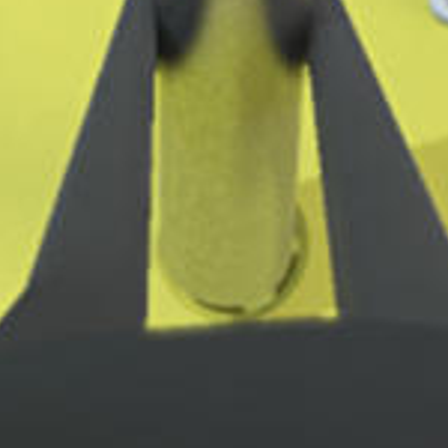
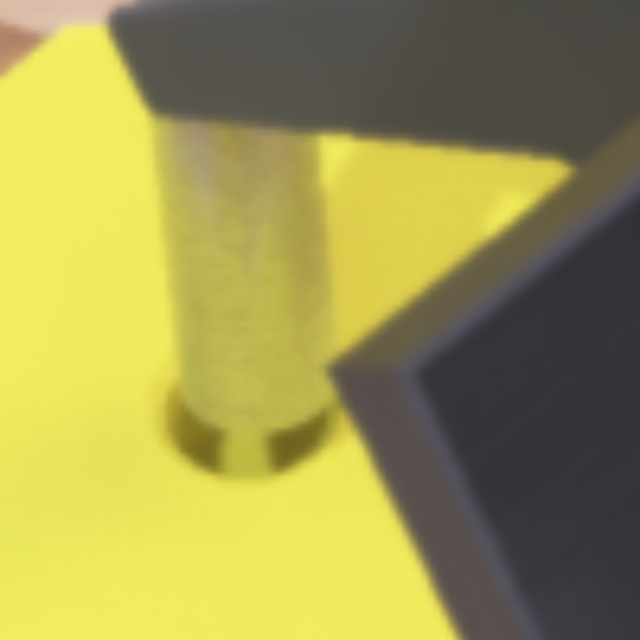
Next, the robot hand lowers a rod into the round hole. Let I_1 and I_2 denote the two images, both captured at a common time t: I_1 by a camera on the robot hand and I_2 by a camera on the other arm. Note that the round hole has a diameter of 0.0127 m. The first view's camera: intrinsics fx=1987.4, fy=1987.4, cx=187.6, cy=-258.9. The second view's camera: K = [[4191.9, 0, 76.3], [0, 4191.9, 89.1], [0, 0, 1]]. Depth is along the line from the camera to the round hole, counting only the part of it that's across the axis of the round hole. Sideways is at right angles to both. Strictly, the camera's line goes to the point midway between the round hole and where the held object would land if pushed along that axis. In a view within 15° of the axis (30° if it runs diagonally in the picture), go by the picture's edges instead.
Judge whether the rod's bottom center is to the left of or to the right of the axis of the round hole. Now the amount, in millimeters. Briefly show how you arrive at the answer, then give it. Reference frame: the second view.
Bottom at (258, 377), round hole at (245, 402)
Gap along the axis ≈ 5.1 mm
Pushed straight in, it lands at (259, 412)
Its miss has a component of 13.9 px right
Scale that way ≈ 12.96 px/mm
Offset = 13.9 / 12.96 = 1.1 mm
Answer: Right, 1.1 mm
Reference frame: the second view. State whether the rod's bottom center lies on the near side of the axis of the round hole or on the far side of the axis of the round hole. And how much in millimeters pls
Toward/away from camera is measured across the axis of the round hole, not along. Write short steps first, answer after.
The second view: bottom at (258, 377), round hole at (245, 402)
The first view: bottom at (226, 245), round hole at (232, 244)
Let g be the gap along the axis, d the offset away from the second view's camera, and s the offset to the right in the second view
s ≈ 1.1 mm
In the second view it looks 1.9 mm out along the axis: 0.53 g + 0.85 d = 1.9
In the first view it looks -0.6 mm across the axis (right is positive): 0.94 d + 0.35 s = -0.6
Solving: g = 5.3 mm, d = -1.0 mm
Answer: Near side, 1.0 mm
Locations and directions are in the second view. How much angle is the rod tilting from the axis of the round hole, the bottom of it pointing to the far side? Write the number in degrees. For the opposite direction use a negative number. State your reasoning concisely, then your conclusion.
If it were straight, the rod would be seen about 32° from end-on
It's seen about 47° from end-on
Its tail end leans 47 - 32 = 15° to the far side, so its bottom points to the near side
Answer: -15
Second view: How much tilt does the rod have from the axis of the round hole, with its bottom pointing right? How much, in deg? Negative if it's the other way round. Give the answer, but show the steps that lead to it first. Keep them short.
Bottom at (258, 377)
20 mm back along its center line: (239, 176)
If it were straight, that would be at (254, 228)
The difference has a component of 13.5 px left
At about 13.75 px/mm, that's 13.5 / 13.75 = 1.0 mm
Its tail end leans asin(1.0 / 20) = 3° that way, so its bottom points right
Answer: 3
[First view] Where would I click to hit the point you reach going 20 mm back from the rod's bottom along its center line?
(229, 133)
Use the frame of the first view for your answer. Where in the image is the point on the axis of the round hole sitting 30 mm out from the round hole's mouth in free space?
(185, 146)
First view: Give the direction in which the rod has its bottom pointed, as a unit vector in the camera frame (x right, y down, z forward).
[0.00, 0.67, 0.74]
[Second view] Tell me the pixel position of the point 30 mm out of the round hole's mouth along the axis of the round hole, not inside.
(237, 178)
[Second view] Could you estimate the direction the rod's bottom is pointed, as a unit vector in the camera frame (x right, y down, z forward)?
[0.10, 0.78, 0.62]
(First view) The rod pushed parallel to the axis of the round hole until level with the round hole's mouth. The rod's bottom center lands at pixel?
(233, 260)
